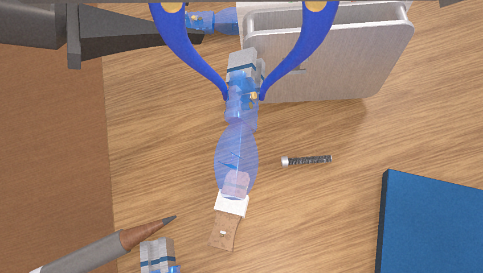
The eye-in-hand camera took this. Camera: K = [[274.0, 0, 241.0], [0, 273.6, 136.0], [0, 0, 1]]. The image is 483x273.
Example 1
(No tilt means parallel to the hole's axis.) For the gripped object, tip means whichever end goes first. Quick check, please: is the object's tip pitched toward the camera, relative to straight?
Yes
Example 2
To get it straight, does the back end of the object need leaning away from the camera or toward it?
Toward the camera
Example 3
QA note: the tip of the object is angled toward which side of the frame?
Right
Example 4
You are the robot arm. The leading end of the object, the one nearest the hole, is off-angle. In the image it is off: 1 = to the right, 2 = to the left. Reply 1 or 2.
1
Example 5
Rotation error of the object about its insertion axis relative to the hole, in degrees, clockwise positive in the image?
-24
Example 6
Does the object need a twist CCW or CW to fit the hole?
It needs a 24° twist CW.
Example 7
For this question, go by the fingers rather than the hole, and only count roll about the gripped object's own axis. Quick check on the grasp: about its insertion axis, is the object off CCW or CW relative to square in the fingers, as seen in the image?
CCW
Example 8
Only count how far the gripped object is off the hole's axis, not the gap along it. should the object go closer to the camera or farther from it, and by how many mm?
farther from the camera, 17 mm
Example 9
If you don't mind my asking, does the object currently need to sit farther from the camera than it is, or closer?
farther
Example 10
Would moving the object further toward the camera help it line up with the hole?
No
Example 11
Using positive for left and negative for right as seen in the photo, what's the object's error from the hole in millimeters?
+31 mm
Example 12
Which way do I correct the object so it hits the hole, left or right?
right
